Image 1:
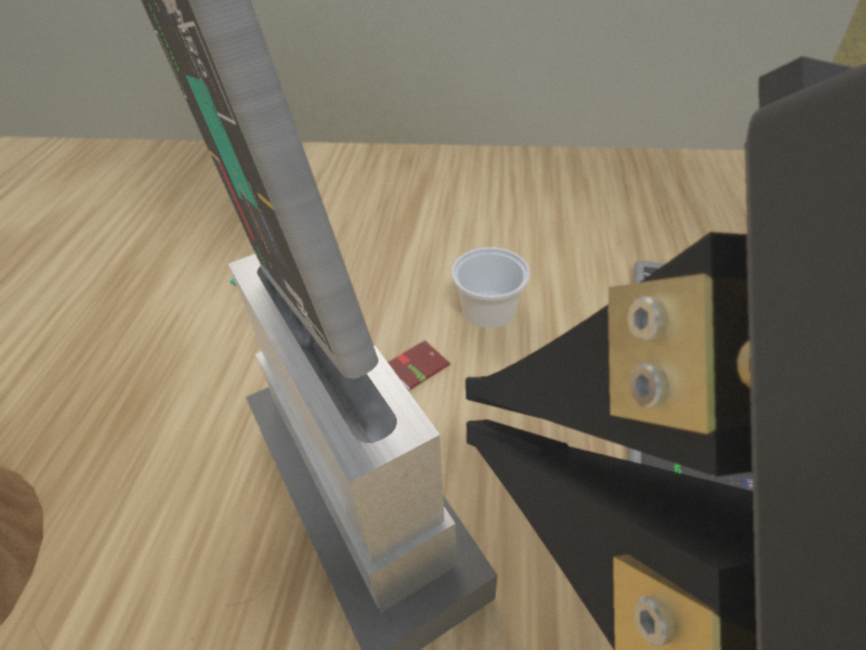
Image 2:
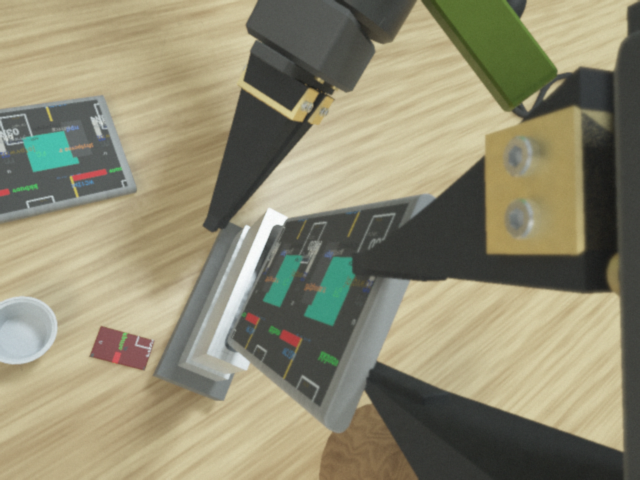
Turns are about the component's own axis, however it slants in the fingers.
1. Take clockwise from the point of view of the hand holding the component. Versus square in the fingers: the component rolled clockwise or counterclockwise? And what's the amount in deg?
Clockwise, 27°
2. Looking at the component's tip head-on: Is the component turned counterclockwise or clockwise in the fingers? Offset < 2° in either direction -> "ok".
Counterclockwise
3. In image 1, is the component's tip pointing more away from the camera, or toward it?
Away
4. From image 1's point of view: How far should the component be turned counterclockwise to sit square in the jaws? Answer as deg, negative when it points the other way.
27
